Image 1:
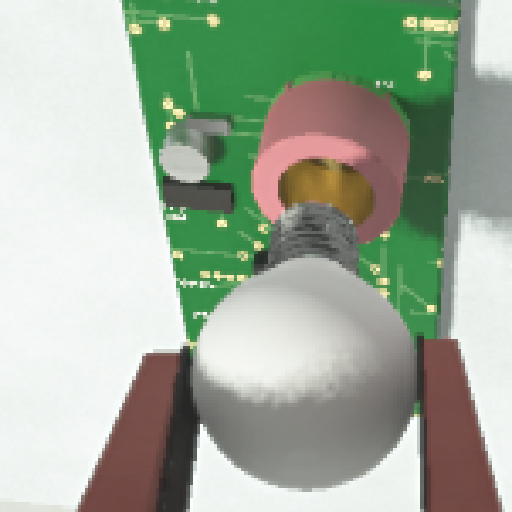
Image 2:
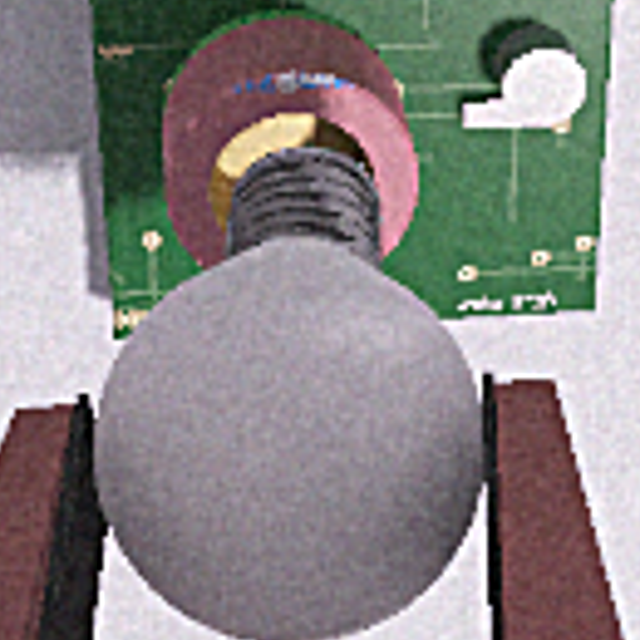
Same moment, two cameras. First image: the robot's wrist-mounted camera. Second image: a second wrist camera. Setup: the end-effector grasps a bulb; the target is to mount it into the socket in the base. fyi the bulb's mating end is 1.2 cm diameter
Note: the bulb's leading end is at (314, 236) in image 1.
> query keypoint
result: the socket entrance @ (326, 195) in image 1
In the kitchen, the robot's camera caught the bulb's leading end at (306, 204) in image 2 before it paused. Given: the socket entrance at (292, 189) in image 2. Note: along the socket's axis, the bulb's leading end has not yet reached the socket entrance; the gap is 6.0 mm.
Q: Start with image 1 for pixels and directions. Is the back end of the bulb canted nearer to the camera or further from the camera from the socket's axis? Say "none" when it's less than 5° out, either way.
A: nearer
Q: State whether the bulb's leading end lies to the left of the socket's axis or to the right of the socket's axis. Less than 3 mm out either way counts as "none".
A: none
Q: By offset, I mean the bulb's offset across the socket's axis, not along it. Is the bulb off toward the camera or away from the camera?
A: away from the camera
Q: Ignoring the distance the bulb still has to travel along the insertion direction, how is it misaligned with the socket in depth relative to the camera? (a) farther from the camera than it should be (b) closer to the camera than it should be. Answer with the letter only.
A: a
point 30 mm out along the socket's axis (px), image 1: (290, 368)
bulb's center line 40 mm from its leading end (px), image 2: (282, 583)
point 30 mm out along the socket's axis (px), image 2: (323, 394)
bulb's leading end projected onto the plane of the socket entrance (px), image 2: (301, 168)
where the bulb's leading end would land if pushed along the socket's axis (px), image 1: (321, 205)
